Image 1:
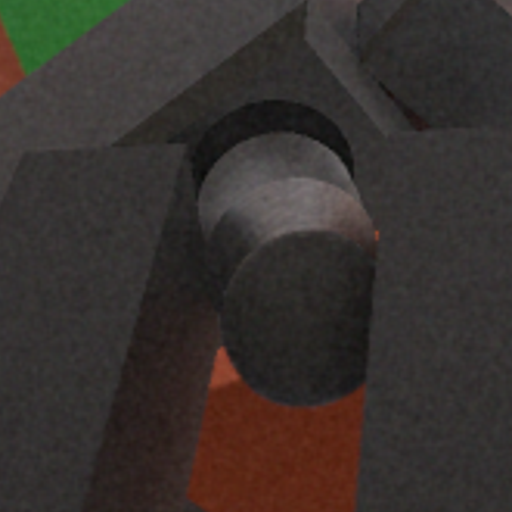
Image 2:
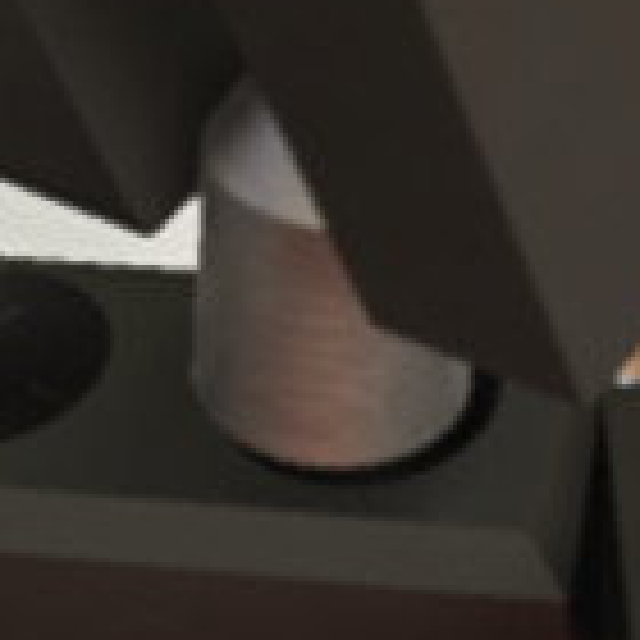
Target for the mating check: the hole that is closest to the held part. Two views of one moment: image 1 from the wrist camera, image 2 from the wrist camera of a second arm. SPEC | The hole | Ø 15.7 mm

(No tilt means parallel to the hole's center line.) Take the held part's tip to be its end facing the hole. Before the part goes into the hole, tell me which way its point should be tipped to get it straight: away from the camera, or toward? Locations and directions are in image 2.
Away
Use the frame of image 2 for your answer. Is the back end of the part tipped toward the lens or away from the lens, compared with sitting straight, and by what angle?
Away from the lens, 2.0°
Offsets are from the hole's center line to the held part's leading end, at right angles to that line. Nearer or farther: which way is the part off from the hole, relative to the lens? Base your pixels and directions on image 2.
Nearer
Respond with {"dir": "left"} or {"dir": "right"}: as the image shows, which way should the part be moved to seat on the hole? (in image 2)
{"dir": "right"}
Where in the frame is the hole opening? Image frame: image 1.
(272, 176)
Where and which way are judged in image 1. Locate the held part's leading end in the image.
(276, 207)
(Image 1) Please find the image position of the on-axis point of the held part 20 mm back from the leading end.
(298, 282)
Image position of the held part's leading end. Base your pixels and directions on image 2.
(330, 380)
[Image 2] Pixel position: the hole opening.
(361, 386)
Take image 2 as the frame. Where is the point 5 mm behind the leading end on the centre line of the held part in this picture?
(336, 307)
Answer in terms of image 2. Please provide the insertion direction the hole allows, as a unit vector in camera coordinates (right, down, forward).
[0.02, 0.83, 0.55]
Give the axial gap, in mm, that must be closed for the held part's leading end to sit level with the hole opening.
2.1 mm
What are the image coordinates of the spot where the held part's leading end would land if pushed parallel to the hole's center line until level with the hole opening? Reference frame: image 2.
(333, 409)
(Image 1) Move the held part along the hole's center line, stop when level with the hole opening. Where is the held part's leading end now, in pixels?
(276, 198)
